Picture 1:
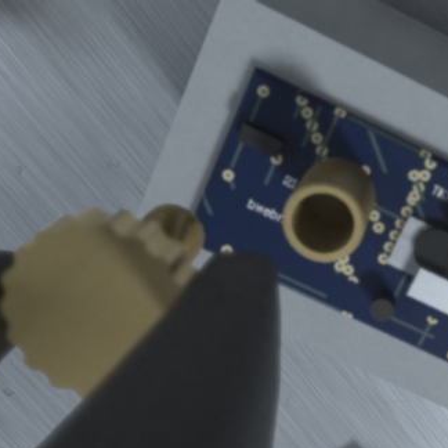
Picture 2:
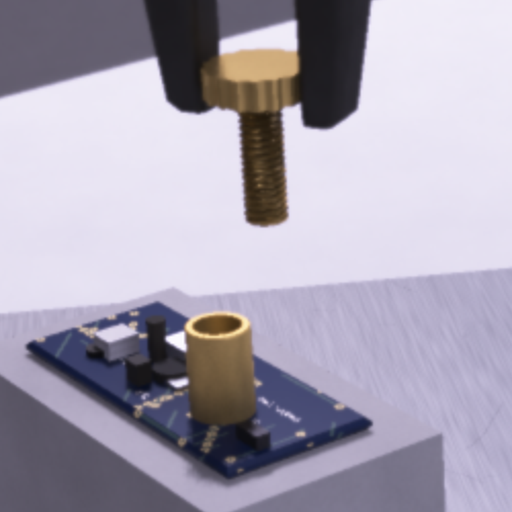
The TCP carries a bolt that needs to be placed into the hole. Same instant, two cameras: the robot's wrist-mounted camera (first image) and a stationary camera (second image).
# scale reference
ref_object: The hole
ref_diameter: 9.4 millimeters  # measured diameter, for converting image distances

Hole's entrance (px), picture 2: (217, 324)
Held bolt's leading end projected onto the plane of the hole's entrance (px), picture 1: (220, 185)
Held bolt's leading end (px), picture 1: (173, 233)
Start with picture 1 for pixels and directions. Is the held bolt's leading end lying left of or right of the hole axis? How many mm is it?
14.8 mm left
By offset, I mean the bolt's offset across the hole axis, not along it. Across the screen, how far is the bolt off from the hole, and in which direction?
14.8 mm to the left
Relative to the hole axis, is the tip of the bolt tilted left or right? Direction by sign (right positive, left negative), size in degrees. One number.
0
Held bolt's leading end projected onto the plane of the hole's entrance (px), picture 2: (274, 349)
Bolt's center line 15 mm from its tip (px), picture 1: (136, 272)
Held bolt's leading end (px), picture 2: (266, 219)
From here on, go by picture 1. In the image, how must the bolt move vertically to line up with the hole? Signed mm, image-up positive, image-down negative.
-5.6 mm
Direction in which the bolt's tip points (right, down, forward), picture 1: [0.02, -0.37, 0.93]
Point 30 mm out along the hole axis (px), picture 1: (287, 292)
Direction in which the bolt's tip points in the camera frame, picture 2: [0.07, 0.96, 0.27]
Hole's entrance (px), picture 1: (323, 223)
